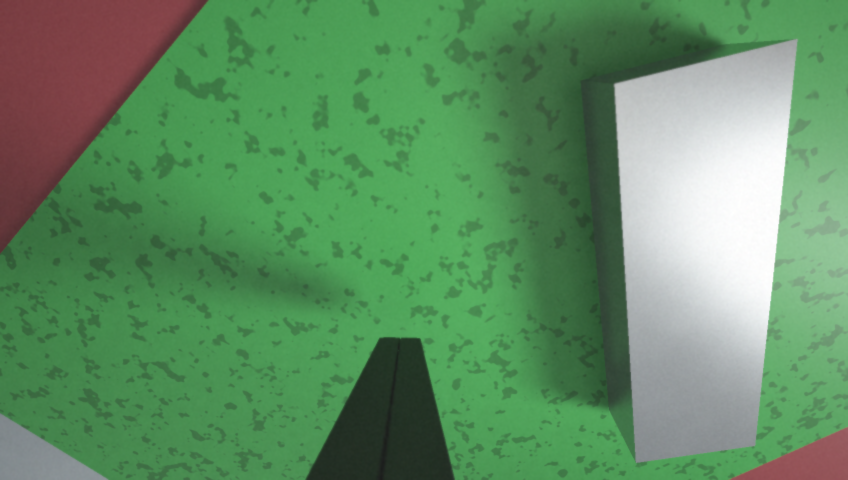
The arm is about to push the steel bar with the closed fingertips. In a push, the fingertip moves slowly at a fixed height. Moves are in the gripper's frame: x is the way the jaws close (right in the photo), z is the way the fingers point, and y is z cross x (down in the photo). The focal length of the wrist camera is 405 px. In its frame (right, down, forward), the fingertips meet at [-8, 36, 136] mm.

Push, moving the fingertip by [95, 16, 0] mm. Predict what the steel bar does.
It slides, and turns counterclockwise by about 20° (seen from above).
